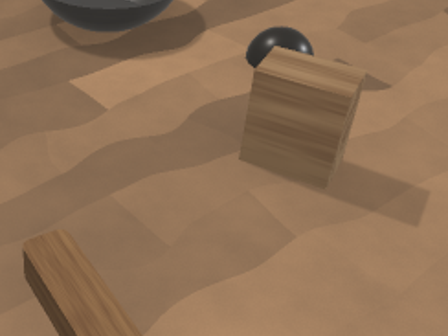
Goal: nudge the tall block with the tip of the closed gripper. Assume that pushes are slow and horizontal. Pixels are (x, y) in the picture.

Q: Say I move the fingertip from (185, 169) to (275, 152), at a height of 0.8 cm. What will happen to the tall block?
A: It slides, and turns clockwise by about 10° (seen from above).
